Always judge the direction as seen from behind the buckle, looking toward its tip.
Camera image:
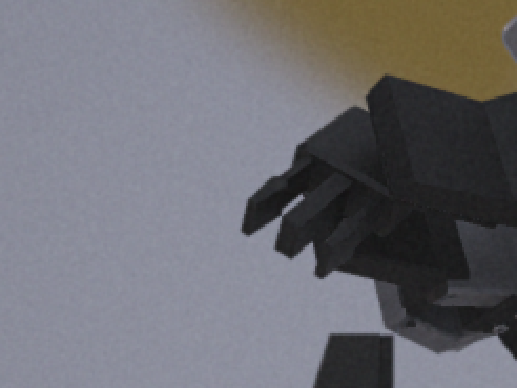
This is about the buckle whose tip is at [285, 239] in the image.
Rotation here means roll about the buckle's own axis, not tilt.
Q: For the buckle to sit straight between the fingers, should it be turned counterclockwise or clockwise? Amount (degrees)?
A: Counterclockwise, 24°
